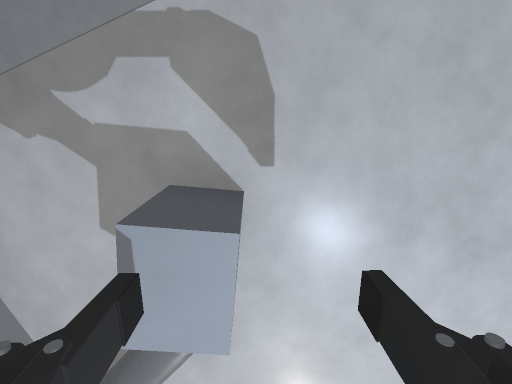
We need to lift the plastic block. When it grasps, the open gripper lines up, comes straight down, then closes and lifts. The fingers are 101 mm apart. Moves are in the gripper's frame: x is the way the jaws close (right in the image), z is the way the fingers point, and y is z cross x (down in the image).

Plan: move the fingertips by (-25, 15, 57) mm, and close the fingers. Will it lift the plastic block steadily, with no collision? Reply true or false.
true

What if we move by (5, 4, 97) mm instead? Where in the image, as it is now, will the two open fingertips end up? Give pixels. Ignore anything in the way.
(196, 224) and (318, 224)

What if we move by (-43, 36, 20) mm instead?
(86, 328) and (265, 326)

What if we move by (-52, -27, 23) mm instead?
(52, 221) and (248, 219)

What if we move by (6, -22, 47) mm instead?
(178, 214) and (342, 213)
